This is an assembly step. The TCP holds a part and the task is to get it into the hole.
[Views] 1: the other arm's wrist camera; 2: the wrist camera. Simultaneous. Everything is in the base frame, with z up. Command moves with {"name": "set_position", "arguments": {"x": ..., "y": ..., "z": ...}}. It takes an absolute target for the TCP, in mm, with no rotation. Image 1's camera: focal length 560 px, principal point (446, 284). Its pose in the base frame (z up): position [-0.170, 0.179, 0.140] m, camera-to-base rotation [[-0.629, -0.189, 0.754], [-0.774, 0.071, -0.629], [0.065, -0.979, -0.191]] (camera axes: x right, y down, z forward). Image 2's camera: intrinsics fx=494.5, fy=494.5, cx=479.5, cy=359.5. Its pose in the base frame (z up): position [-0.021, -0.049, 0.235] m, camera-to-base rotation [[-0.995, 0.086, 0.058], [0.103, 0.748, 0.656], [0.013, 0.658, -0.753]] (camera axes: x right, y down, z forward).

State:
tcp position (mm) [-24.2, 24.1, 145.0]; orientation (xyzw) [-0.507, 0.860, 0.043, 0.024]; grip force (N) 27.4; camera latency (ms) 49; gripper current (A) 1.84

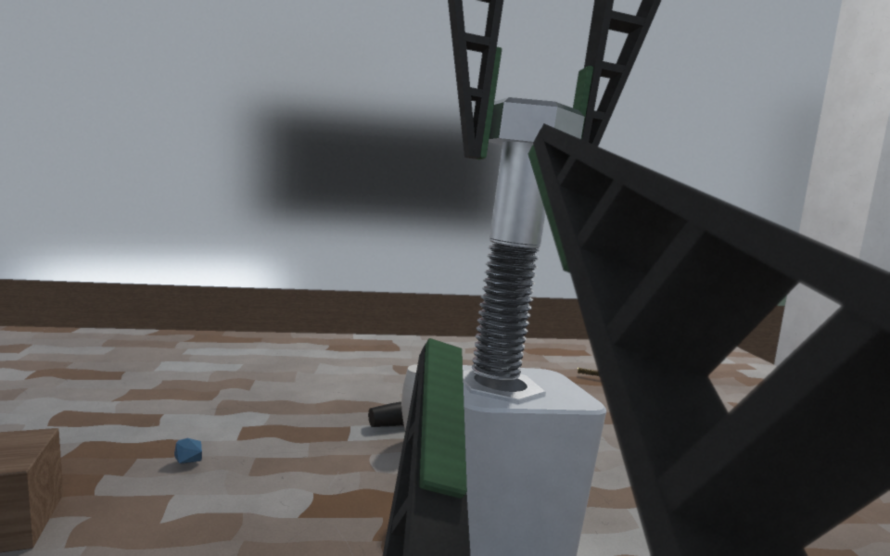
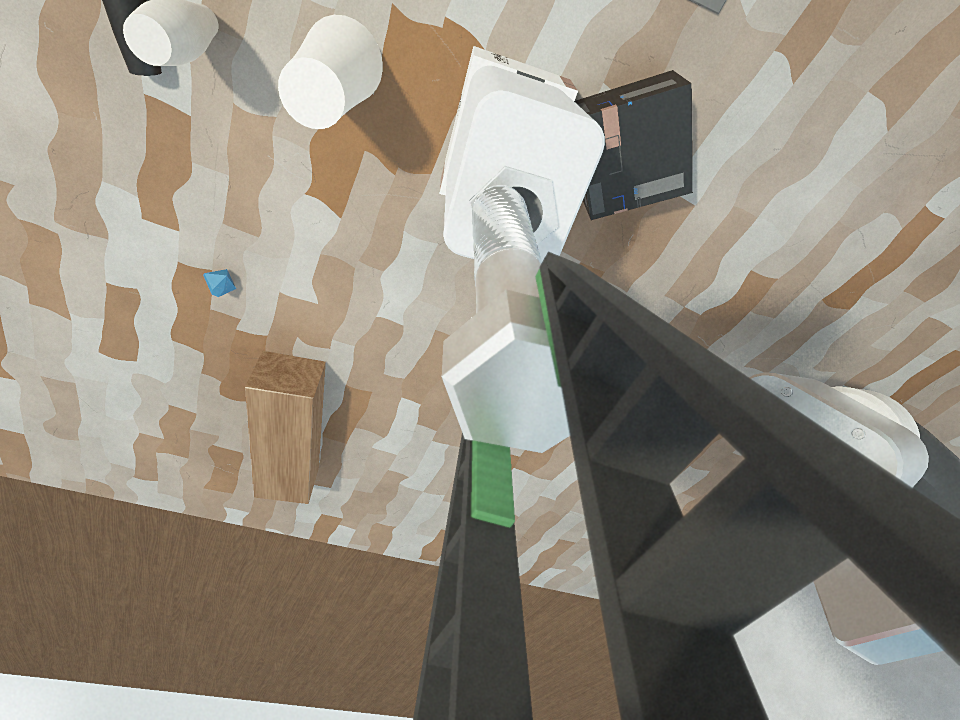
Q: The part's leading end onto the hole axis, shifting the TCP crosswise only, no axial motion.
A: {"name": "set_position", "arguments": {"x": -30.0, "y": 26.6, "z": 145.0}}
